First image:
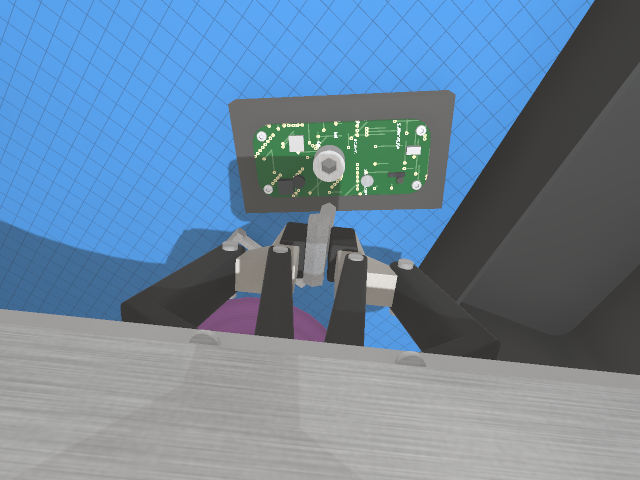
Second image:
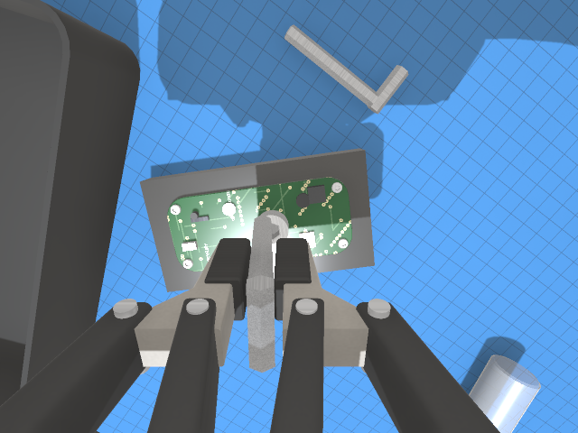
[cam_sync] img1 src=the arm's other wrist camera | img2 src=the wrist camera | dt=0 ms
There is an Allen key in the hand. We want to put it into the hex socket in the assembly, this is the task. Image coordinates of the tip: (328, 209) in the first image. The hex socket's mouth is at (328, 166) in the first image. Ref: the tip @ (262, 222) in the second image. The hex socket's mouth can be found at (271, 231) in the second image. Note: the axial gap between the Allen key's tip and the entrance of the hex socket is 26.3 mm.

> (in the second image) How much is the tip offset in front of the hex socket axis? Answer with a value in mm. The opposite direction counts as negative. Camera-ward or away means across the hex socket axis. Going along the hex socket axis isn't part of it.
11.1
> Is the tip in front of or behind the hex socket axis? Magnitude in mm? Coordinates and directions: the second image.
in front, 11.1 mm
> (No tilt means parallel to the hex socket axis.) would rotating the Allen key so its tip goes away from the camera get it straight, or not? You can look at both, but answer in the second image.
yes
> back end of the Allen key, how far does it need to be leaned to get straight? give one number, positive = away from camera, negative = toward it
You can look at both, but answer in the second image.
-2°
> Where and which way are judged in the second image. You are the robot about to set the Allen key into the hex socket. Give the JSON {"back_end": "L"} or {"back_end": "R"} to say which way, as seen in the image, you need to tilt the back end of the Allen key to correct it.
{"back_end": "L"}
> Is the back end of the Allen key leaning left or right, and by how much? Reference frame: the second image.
Right, 4°
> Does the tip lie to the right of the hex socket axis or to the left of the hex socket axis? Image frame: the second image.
left
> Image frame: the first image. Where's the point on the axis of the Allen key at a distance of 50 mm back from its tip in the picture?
(316, 262)
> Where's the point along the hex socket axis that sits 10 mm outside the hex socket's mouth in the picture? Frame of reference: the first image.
(328, 173)
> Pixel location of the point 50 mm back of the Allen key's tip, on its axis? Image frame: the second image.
(260, 284)
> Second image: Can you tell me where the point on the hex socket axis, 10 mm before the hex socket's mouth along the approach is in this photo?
(270, 238)
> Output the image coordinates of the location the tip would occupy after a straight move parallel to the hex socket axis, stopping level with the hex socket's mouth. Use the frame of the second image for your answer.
(267, 207)
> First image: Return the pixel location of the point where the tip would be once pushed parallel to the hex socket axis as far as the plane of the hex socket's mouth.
(330, 188)
